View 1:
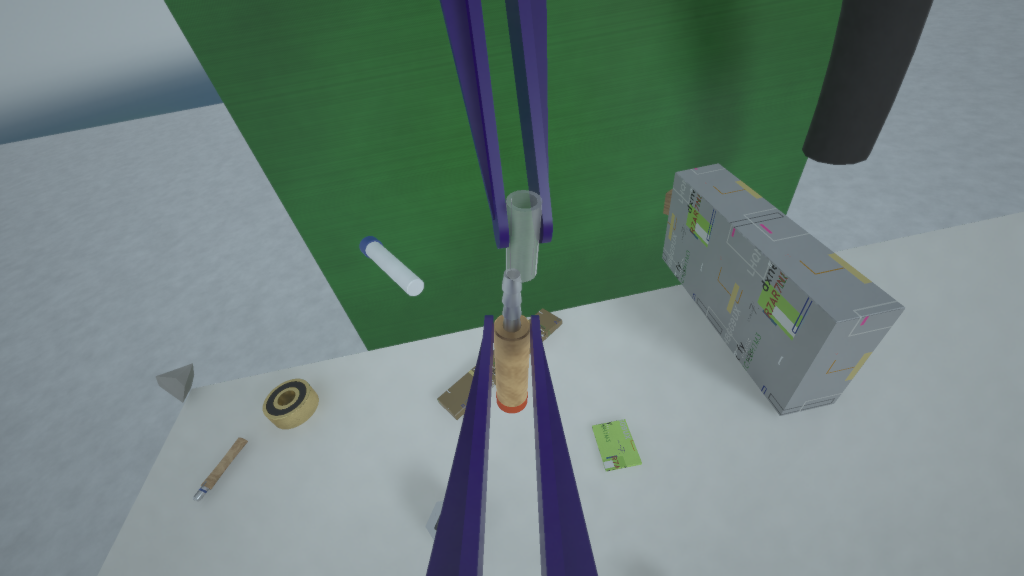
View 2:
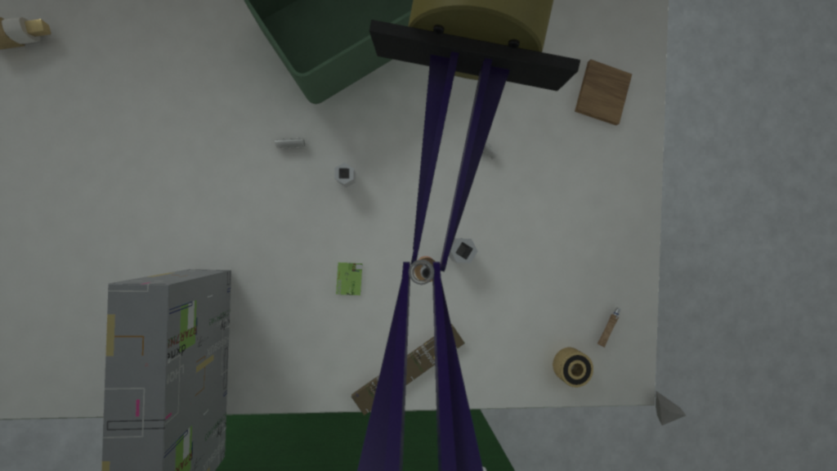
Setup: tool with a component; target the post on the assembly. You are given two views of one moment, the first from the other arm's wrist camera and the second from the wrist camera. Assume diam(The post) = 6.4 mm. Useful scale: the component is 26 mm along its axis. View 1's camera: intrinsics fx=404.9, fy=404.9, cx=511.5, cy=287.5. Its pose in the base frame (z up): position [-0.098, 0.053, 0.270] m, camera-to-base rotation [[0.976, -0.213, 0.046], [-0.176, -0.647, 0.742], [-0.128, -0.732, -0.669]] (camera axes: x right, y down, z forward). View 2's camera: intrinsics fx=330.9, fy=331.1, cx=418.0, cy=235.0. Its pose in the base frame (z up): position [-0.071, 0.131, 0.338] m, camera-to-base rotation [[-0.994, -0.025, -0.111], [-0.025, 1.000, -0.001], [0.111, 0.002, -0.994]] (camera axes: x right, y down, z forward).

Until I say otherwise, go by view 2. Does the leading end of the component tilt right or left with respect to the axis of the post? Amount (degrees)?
0.0°
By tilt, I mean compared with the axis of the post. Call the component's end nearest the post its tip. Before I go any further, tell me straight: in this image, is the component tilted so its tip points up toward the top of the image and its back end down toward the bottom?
No
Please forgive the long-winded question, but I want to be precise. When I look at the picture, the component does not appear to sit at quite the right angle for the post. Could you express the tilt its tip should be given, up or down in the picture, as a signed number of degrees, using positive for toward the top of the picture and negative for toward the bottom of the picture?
+3.9°
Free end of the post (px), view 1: (512, 273)
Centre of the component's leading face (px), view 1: (521, 271)
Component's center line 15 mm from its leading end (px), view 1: (522, 233)
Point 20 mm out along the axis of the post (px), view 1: (512, 218)
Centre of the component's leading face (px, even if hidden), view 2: (421, 272)
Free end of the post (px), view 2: (427, 273)
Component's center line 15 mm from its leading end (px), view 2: (421, 272)
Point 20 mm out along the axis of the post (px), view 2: (428, 276)
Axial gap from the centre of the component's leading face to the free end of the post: 0.4 mm
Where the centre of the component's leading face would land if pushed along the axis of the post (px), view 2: (421, 272)
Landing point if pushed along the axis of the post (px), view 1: (521, 272)
